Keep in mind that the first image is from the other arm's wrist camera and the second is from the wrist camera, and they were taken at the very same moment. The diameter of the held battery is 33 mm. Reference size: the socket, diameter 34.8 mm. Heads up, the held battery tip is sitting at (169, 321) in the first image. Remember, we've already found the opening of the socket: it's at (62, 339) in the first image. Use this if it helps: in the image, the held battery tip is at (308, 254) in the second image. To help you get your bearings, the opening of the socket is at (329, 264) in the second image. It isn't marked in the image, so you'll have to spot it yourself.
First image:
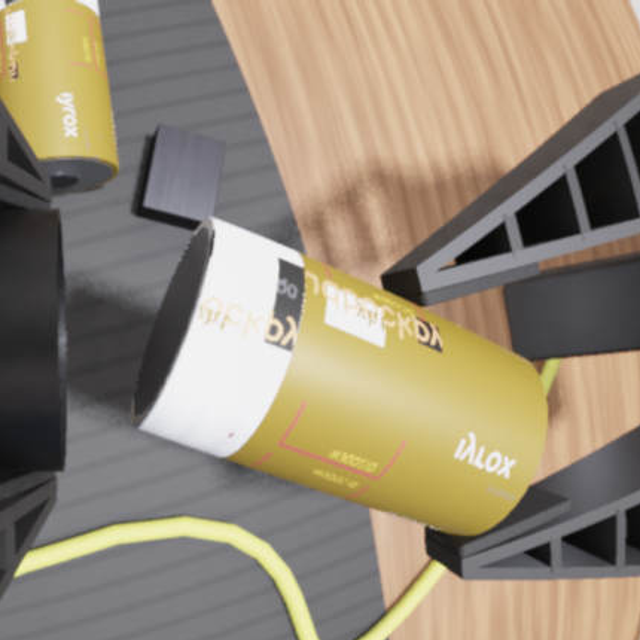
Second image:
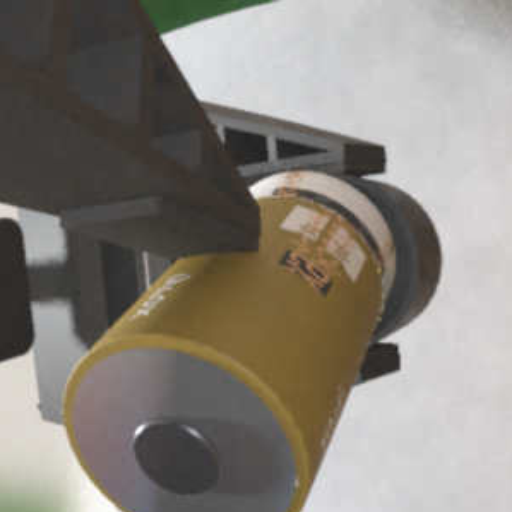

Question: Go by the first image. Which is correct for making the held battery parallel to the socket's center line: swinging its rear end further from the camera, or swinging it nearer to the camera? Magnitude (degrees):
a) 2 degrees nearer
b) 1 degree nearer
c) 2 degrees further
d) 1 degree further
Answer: a

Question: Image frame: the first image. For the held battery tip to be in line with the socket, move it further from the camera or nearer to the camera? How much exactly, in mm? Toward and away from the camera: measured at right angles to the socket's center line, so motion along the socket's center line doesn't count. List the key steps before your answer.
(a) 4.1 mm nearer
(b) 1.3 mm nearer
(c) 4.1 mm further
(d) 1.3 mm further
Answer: The first image: tip at (169, 321), socket at (62, 339)
The second image: tip at (308, 254), socket at (329, 264)
Let g be the gap along the axis, d the offset away from the first image's camera, and s the offset downward in the first image
s ≈ -2.5 mm
In the first image it looks 15.8 mm out along the axis: 1.0 g + 0.03 d = 15.8
In the second image it looks 3.6 mm out along the axis: 0.32 g - 0.94 d + 0.08 s = 3.6
Solving: g = 15.8 mm, d = 1.3 mm
Final answer: b

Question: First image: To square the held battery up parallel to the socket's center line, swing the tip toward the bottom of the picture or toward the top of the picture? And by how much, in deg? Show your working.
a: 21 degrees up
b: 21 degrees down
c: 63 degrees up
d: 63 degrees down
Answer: Tip at (169, 321)
50 mm back along its center line: (437, 425)
If it were straight, that would be at (460, 317)
The difference has a component of 108.1 px toward the bottom of the picture
At about 6.07 px/mm, that's 108.1 / 6.07 = 17.8 mm
Its rear end leans asin(17.8 / 50) = 21° that way, so its tip points toward the top of the picture
Final answer: b
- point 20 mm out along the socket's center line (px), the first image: (199, 337)
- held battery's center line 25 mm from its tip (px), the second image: (268, 316)
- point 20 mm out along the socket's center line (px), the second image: (294, 269)
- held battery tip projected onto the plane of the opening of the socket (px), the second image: (335, 251)
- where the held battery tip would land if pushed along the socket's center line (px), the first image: (62, 322)
